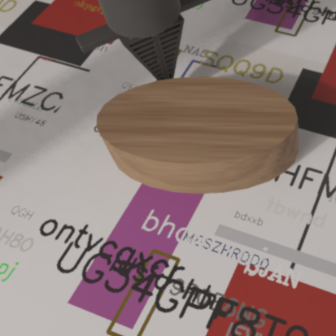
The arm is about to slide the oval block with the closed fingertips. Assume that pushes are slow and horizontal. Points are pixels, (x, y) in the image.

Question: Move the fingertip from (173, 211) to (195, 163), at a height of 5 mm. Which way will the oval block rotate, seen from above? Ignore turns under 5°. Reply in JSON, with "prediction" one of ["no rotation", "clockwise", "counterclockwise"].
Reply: {"prediction": "no rotation"}
